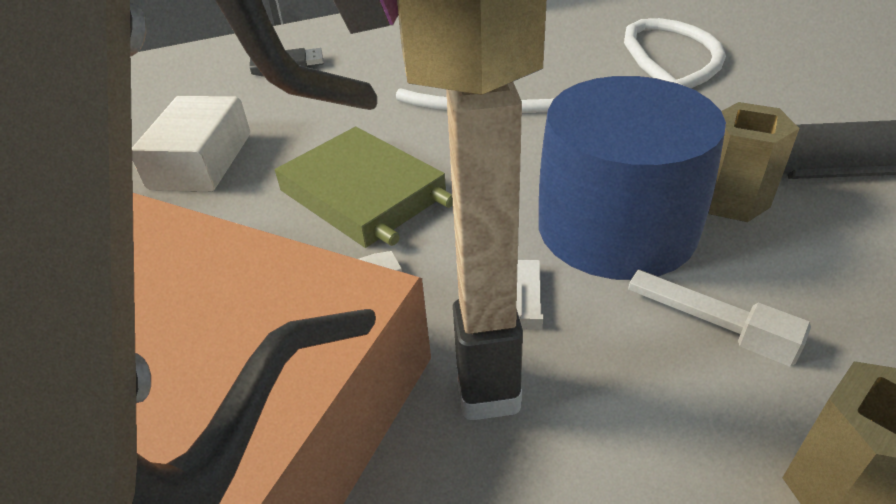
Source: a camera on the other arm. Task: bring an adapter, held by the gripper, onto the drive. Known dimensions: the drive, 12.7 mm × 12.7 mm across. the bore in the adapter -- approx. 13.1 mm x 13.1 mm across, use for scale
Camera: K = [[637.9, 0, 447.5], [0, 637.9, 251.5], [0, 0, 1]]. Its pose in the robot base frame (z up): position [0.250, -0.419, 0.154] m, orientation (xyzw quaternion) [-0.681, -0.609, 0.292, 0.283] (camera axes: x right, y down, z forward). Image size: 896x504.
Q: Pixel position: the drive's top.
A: (482, 81)
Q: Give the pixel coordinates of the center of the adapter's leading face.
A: (469, 60)
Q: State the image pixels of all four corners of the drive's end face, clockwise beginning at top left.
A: (450, 72), (505, 66), (516, 92), (458, 98)
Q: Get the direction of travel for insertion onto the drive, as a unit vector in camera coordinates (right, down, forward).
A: [0.05, 0.74, 0.67]
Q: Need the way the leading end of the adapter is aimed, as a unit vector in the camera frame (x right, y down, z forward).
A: [0.05, 0.75, 0.66]
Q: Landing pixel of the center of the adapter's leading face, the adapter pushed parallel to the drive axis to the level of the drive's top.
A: (470, 81)
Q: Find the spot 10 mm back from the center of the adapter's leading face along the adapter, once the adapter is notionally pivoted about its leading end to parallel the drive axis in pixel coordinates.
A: (468, 4)
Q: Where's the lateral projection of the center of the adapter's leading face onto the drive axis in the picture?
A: (482, 59)
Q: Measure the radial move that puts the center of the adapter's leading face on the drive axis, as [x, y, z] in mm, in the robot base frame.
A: [0.4, 2.2, 0.0]
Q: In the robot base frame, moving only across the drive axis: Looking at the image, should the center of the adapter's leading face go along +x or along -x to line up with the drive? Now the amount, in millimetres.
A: 0 mm
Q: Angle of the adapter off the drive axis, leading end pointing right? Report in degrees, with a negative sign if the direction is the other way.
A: 0
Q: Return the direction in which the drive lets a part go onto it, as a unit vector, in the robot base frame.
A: [0.00, 0.00, -1.00]
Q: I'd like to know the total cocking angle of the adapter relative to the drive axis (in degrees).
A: 0°
